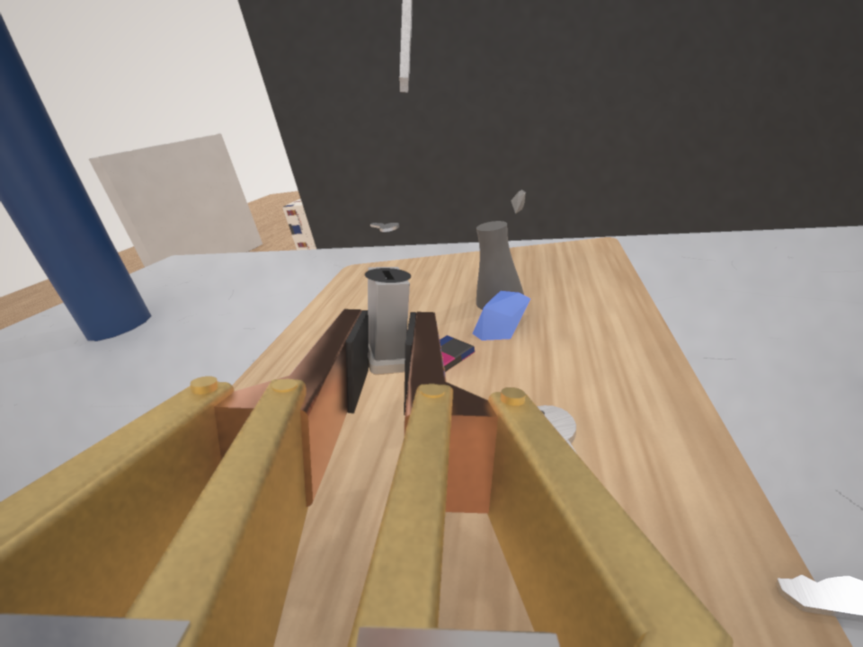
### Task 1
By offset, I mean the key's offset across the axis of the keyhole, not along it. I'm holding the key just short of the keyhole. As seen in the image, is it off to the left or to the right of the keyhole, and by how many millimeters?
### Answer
To the right, 2.7 mm
